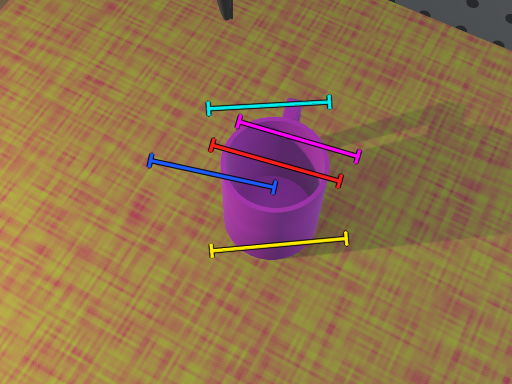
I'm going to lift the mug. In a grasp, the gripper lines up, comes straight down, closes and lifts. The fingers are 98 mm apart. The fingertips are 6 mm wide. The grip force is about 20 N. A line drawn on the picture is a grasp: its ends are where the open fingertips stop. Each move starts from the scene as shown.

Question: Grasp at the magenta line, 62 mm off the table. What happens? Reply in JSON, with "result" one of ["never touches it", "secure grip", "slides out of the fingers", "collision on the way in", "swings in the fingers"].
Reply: {"result": "secure grip"}

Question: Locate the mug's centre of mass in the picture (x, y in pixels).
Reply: [274, 188]

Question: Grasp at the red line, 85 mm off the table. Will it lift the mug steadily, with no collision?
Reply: Yes.

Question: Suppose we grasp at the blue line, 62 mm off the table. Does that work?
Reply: Yes
